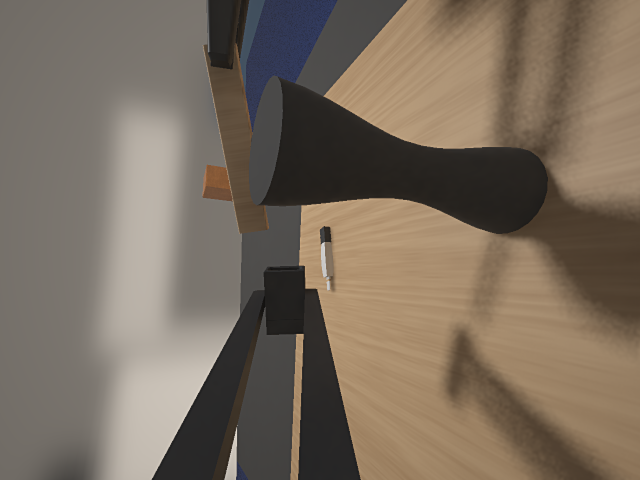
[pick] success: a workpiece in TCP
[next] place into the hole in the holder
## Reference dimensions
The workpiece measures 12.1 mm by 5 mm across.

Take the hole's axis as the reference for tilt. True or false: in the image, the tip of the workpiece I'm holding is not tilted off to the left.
True
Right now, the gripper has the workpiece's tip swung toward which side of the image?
Right
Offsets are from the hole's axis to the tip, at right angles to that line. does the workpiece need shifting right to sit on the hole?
yes
